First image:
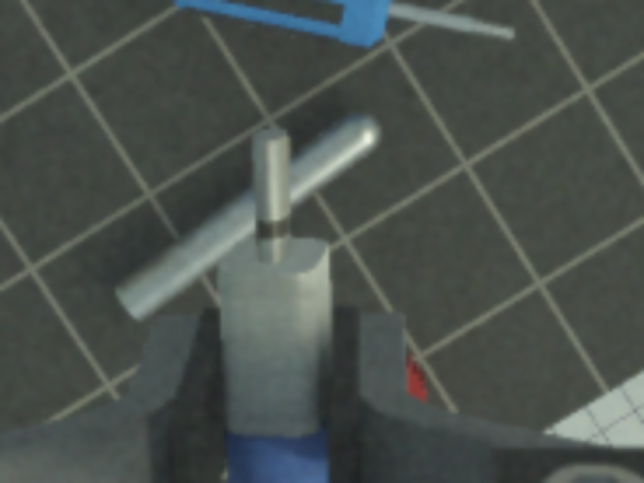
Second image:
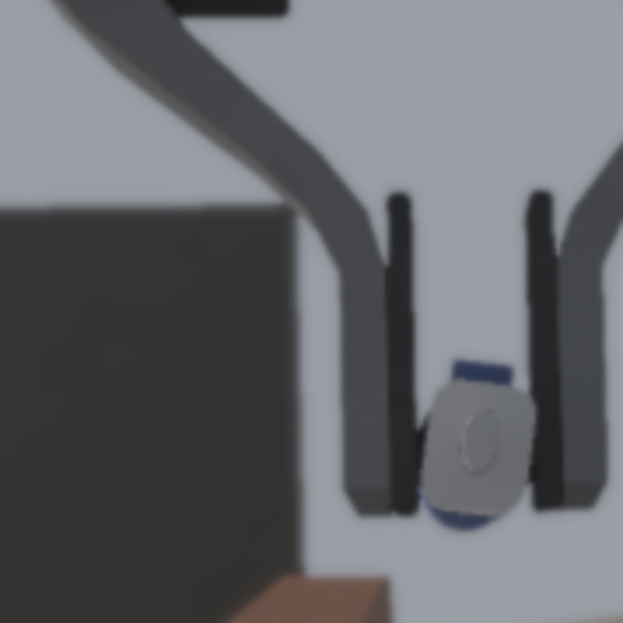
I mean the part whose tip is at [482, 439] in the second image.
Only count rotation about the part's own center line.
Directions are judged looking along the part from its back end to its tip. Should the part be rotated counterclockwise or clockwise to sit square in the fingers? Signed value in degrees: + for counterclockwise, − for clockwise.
-9
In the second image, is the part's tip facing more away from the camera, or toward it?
toward
